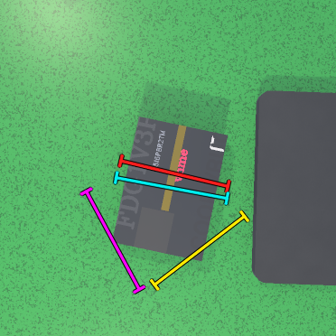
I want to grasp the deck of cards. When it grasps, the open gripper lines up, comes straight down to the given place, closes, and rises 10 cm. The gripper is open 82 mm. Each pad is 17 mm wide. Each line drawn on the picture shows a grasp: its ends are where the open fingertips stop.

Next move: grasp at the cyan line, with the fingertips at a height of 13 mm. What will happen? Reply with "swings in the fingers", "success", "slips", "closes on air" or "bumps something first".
success
